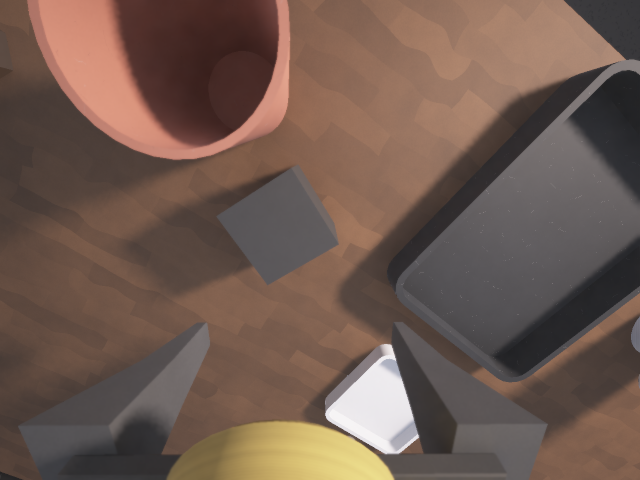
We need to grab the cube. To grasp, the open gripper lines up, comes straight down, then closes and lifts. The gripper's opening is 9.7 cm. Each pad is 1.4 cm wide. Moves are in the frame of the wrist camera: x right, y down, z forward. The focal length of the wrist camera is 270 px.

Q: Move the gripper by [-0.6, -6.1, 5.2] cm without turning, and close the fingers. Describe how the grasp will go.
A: It's held firmly, and lifts cleanly.
